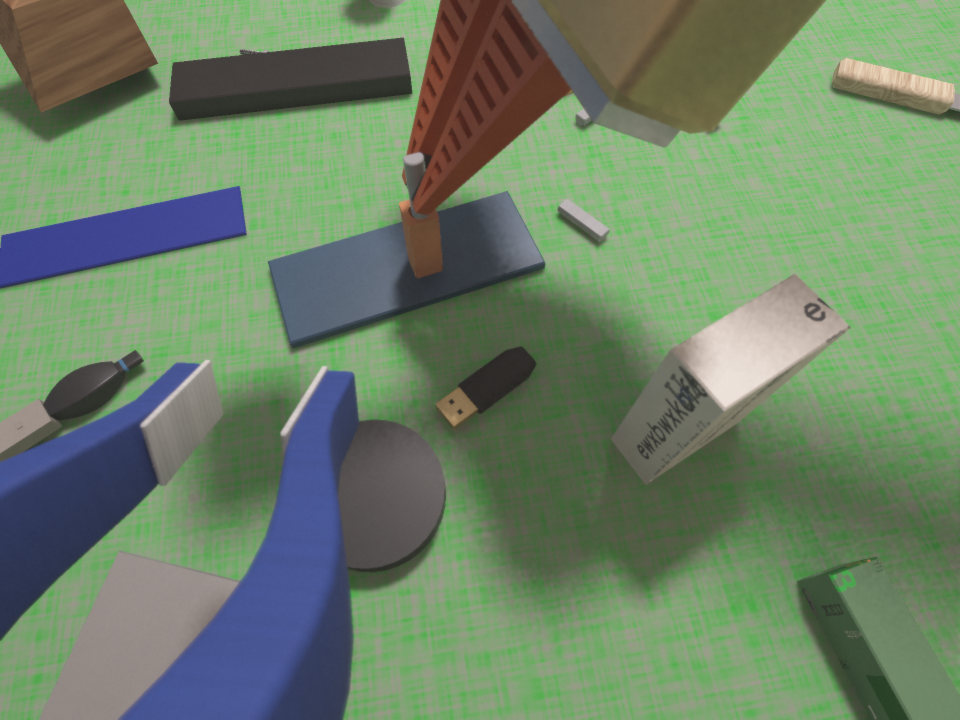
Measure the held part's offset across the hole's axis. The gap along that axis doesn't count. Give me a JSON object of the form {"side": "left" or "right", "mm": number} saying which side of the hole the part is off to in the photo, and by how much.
{"side": "right", "mm": 1}

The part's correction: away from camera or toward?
Away from the camera.

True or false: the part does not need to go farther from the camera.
False

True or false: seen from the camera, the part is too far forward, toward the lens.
True

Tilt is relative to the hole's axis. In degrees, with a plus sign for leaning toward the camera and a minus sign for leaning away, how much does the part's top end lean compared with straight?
-4.7°

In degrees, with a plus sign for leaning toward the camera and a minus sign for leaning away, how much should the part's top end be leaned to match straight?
+4.7°

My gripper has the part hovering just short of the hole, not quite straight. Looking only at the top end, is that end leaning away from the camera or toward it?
Away from the camera.
